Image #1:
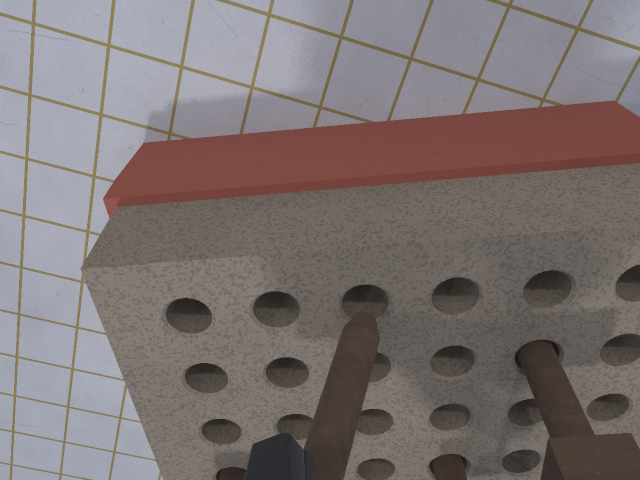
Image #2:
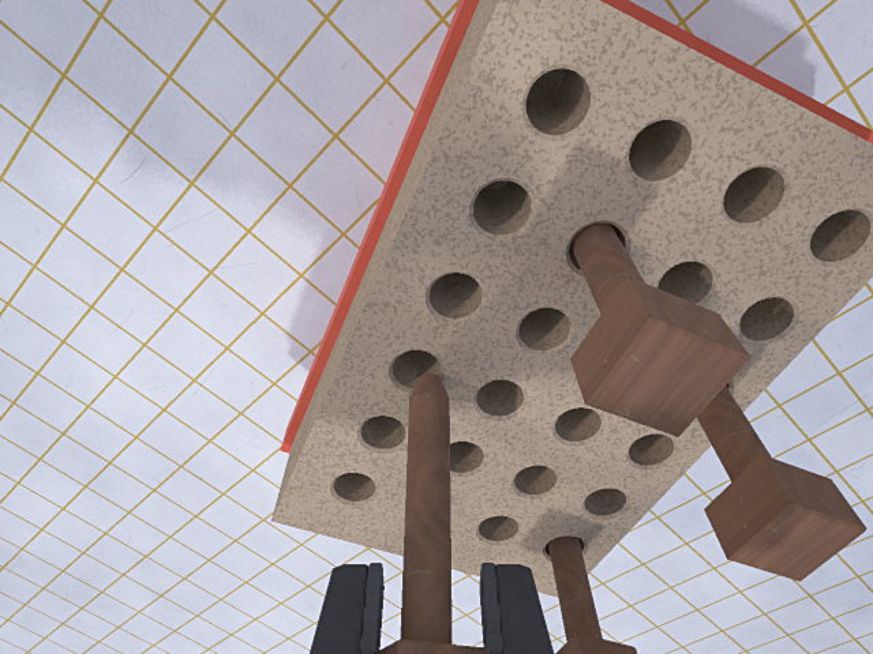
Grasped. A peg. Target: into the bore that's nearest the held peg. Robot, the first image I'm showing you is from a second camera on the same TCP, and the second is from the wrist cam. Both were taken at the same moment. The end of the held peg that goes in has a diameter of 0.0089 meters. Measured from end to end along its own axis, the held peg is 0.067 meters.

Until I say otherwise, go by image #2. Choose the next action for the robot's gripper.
Tilt the peg's tail end 18 degrees toward the camera, pivoting on its tip. Shift the peg 3.0 mm left and 1.3 mm toward the camera. Then guide it straight in.
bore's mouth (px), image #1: (365, 305)
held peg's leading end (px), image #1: (365, 318)
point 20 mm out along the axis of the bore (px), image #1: (371, 367)
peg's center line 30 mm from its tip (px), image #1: (333, 428)
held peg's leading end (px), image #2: (429, 379)
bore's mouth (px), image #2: (416, 372)
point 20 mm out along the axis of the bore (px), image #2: (414, 434)
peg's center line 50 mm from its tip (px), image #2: (426, 621)
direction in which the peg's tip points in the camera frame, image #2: [0.01, -0.78, 0.62]
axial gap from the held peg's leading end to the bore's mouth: 0.9 mm
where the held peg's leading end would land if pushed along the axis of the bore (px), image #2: (429, 376)
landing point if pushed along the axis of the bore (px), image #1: (365, 316)
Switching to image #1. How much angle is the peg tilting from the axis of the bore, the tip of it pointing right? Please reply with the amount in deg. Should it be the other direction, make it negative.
17
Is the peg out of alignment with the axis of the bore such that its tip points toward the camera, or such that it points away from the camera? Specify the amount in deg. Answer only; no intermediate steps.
toward, 6 degrees
